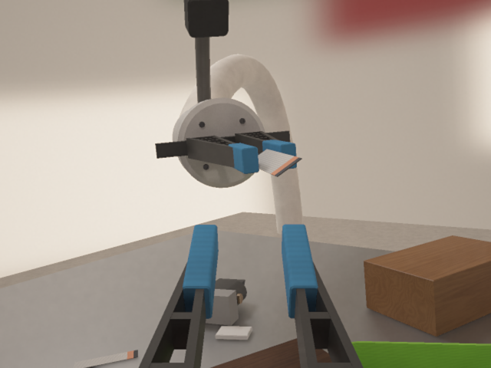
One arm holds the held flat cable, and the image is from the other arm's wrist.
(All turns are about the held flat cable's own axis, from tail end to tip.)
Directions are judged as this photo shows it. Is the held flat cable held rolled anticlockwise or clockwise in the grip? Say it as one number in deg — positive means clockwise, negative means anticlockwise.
-30
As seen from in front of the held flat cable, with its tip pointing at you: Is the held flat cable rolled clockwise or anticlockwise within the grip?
Anticlockwise
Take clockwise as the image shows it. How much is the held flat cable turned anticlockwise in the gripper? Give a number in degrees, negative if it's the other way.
30
